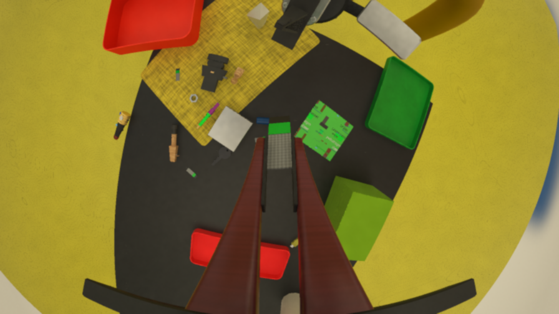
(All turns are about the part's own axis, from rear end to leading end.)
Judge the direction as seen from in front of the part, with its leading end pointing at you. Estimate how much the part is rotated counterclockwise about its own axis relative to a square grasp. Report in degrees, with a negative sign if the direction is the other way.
-7
